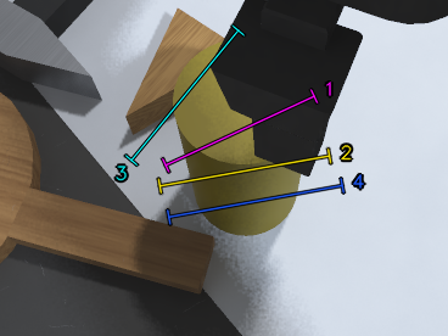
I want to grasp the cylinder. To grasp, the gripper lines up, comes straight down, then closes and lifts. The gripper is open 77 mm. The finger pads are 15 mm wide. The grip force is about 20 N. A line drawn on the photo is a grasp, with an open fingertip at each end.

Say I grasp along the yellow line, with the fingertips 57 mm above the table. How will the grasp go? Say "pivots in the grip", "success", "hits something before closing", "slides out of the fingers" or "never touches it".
success
